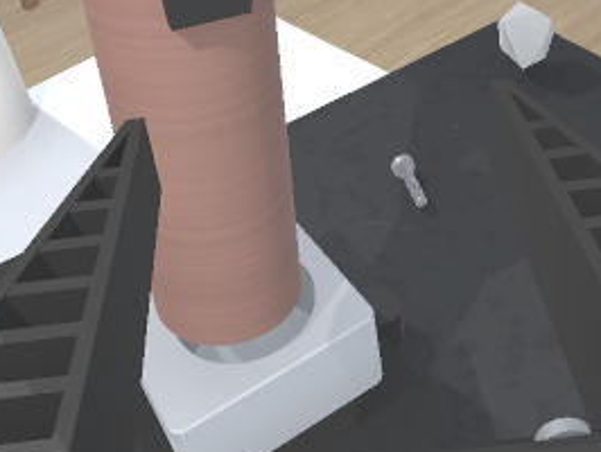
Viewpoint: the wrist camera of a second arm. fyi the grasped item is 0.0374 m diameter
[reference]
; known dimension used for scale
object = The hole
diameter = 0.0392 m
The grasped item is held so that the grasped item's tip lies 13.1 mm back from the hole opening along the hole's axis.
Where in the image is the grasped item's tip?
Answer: [228, 287]
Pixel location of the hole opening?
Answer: [243, 301]
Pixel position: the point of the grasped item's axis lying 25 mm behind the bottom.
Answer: [216, 212]
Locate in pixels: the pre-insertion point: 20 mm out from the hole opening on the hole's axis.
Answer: [229, 250]
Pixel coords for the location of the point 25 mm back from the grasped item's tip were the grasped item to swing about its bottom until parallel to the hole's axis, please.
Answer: [207, 217]
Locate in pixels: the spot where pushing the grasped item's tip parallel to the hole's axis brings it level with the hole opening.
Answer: [238, 320]
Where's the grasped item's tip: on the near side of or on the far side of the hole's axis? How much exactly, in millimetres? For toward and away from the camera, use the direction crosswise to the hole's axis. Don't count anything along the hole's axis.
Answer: 6 mm to the near side
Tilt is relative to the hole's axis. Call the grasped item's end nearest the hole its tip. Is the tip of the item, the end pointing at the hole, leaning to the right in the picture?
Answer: No
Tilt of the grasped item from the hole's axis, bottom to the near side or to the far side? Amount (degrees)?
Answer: 2 degrees to the near side
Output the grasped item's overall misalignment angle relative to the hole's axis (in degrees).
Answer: 6
